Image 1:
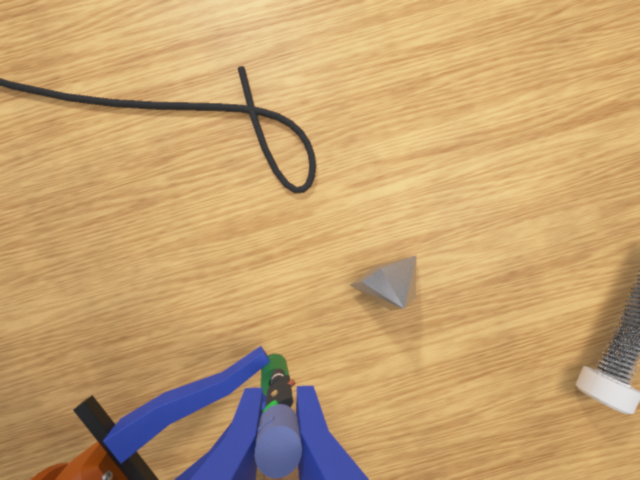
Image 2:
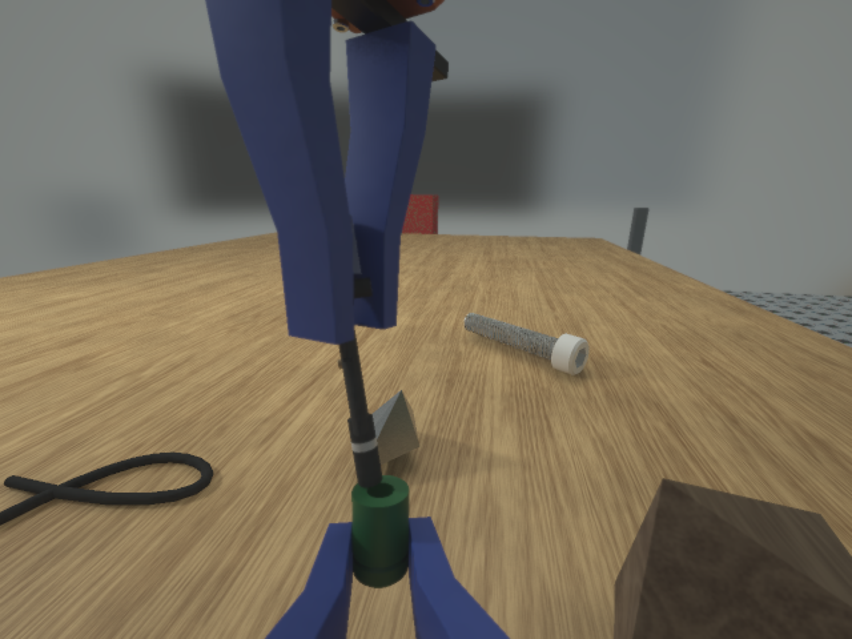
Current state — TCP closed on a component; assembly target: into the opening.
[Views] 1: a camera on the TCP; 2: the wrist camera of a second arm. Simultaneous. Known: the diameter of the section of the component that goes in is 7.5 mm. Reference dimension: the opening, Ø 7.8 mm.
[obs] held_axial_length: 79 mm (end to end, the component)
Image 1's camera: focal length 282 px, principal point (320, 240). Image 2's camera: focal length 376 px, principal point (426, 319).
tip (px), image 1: (278, 375)
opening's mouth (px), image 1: (275, 383)
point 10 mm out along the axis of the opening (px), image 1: (276, 392)
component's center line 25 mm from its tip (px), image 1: (278, 390)
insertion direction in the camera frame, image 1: [-0.20, 0.04, 0.98]
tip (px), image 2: (370, 481)
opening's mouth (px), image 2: (380, 490)
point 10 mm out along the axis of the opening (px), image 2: (380, 457)
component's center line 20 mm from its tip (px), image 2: (360, 417)
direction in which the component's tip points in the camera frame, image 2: [0.14, 0.99, 0.09]
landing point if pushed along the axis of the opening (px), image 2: (370, 483)
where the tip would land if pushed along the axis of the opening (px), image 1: (278, 374)
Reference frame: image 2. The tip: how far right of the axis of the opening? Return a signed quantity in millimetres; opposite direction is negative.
-3.0
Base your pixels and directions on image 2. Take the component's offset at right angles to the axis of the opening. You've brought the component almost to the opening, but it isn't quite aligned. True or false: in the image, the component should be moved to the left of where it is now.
False
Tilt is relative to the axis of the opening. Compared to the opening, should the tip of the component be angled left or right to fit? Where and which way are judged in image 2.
Left.
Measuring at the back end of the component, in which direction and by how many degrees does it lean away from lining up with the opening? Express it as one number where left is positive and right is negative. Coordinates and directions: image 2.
+8°
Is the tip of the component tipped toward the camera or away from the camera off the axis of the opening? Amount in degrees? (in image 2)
2° toward
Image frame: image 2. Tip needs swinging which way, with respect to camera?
Away from the camera.
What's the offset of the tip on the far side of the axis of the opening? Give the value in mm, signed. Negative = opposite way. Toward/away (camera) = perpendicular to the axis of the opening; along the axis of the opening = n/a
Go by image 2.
+3.9
